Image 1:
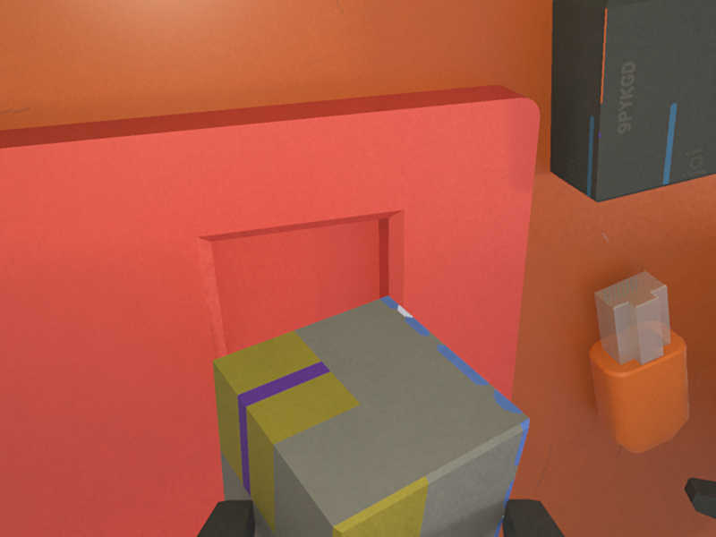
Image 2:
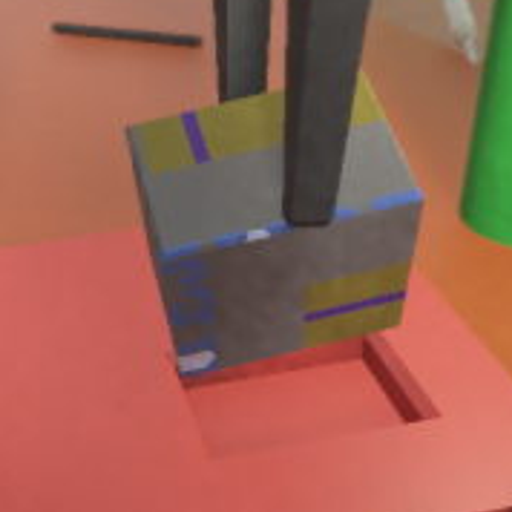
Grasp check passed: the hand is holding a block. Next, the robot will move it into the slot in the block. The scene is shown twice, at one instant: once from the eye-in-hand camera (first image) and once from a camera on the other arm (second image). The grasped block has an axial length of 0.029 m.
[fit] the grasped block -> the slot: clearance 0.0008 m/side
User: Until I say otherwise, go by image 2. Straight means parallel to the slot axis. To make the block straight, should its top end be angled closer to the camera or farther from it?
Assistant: It should be angled farther from the camera.
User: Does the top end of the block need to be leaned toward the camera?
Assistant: No
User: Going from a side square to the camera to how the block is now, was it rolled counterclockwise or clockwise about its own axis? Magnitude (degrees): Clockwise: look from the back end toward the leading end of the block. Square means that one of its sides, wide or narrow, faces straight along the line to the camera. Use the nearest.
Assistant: Counterclockwise, 14 deg
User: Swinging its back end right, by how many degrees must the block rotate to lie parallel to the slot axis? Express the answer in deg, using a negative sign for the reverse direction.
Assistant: +1
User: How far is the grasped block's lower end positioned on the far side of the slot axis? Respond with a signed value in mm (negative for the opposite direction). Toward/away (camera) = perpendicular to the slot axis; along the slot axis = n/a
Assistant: +3.6
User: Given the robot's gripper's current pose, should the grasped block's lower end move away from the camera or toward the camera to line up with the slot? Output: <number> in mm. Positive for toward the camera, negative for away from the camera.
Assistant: +3.6
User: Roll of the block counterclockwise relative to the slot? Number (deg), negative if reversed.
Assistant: -2
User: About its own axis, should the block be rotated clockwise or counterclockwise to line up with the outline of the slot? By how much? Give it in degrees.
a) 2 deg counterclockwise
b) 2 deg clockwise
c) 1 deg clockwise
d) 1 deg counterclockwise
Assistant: a
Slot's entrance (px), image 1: (311, 336)
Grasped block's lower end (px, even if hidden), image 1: (303, 418)
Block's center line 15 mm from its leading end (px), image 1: (360, 489)
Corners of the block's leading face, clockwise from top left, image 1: (215, 359), (381, 298), (366, 461), (229, 531)
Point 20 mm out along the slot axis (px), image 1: (339, 410)
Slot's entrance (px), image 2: (293, 383)
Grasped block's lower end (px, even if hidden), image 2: (269, 291)
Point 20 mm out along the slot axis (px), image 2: (297, 283)
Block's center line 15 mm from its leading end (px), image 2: (268, 228)
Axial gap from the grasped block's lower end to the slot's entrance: 16.3 mm
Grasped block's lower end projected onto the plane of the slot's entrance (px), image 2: (268, 371)
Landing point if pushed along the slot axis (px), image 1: (284, 356)
